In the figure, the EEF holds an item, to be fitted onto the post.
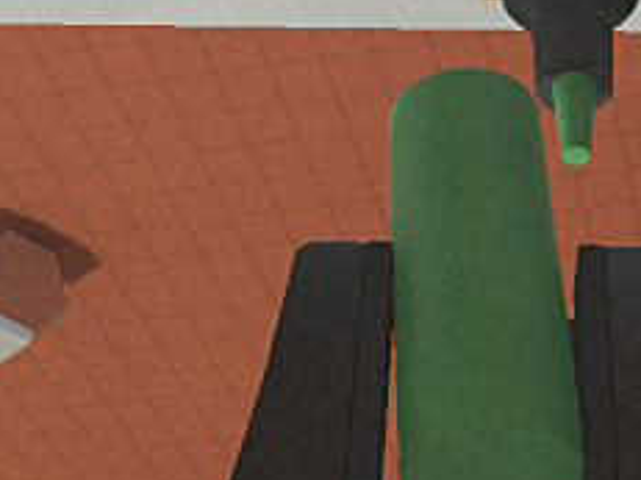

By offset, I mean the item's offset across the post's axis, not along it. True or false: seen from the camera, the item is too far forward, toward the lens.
True

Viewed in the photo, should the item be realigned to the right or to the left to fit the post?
Right

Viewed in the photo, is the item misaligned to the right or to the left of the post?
Left

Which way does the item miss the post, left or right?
left

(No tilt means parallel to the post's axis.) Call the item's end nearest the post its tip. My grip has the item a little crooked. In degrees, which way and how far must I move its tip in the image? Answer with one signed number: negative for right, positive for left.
-5°
